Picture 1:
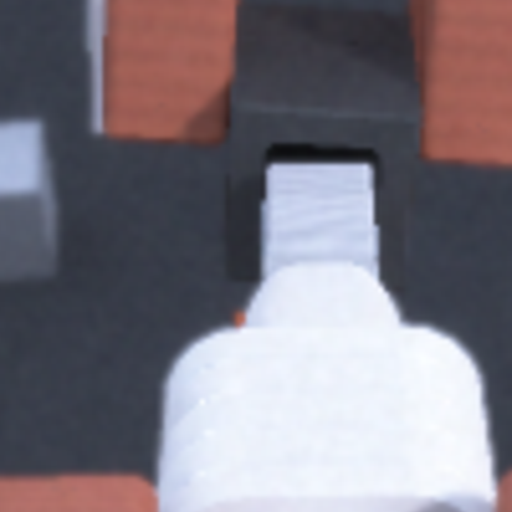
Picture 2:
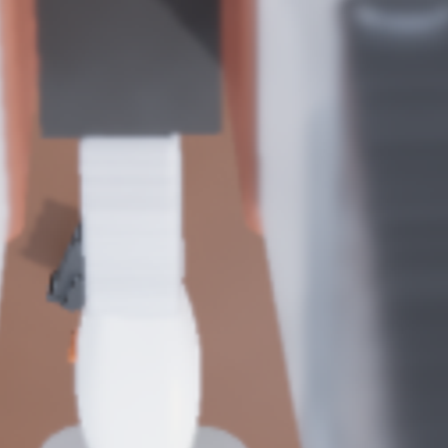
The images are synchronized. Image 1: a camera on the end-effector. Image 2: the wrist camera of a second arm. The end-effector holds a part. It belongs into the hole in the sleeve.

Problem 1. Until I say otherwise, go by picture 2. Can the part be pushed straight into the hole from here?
No. Turn the part 5 degrees clockwise, as seen from its tail end. Then push it straight in.
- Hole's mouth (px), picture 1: (319,201)
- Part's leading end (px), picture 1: (319,211)
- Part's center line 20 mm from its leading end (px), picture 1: (321,325)
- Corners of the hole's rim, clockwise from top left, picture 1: (264,140), (383,149), (373,259), (257,251)
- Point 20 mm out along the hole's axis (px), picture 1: (321,314)
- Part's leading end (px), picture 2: (130,116)
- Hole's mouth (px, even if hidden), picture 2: (130,96)
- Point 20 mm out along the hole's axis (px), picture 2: (136,302)
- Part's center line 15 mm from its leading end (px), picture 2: (135,271)
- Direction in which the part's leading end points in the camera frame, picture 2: [-0.03, -0.94, -0.35]
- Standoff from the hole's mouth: 1.9 mm
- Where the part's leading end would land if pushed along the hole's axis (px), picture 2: (129,96)
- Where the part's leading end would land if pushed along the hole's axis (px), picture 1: (318,201)
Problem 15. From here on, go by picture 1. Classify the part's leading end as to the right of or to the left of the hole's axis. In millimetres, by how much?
0.1 mm left
